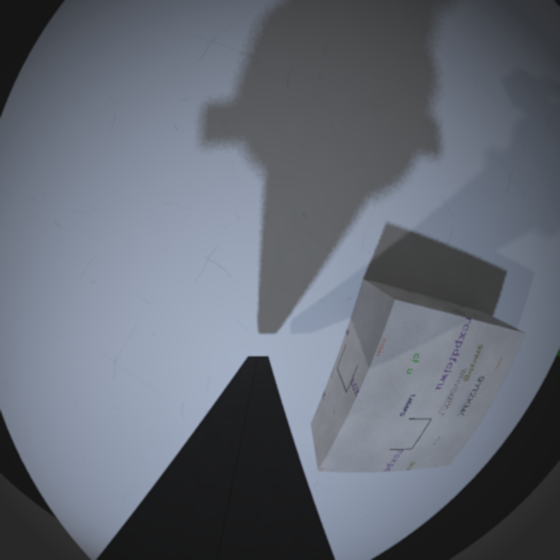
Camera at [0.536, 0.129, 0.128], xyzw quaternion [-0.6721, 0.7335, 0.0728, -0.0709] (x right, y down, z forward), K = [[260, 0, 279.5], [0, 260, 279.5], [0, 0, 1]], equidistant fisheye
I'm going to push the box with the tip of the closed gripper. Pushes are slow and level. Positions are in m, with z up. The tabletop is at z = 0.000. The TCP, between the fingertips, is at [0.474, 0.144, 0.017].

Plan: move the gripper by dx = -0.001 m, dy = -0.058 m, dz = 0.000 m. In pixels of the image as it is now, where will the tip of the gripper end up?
[374, 351]

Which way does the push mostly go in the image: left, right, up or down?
right

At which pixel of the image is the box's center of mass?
[419, 388]

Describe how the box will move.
It slides, and turns clockwise by about 10° (seen from above).

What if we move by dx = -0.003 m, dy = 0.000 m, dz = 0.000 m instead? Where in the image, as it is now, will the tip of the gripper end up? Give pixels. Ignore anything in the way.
[259, 366]
